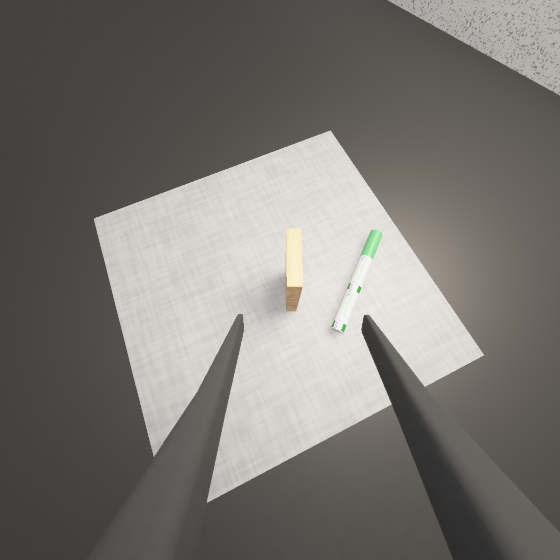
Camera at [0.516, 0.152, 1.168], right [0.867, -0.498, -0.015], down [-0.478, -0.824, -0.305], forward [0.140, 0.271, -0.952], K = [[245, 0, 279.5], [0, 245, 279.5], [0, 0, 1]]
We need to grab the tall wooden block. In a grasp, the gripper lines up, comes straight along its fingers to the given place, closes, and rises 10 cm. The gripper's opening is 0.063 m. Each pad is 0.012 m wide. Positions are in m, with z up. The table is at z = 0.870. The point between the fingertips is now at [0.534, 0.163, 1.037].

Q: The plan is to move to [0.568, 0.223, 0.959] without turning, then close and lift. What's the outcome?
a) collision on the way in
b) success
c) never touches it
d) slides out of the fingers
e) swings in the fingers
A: b
